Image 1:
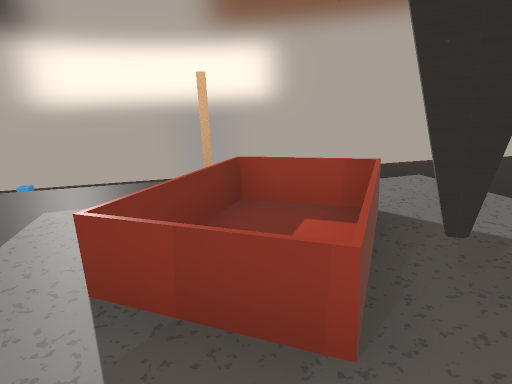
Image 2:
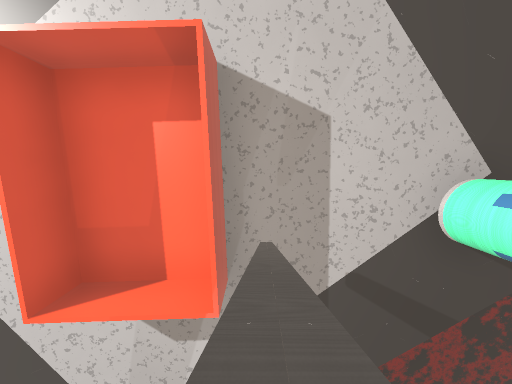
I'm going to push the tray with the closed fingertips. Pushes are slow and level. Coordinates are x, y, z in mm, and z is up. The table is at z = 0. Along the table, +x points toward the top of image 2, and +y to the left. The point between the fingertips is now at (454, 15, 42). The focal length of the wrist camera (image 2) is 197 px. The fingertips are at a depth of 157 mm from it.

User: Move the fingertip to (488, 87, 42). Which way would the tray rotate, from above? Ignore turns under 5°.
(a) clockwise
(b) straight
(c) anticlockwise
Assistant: b
